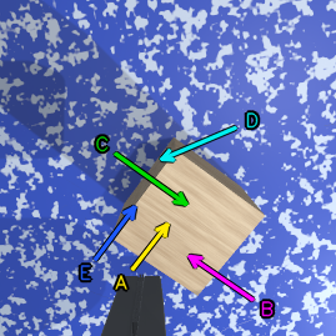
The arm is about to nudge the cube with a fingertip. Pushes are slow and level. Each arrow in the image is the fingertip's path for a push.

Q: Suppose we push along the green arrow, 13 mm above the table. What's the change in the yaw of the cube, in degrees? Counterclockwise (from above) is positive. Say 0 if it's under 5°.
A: 0
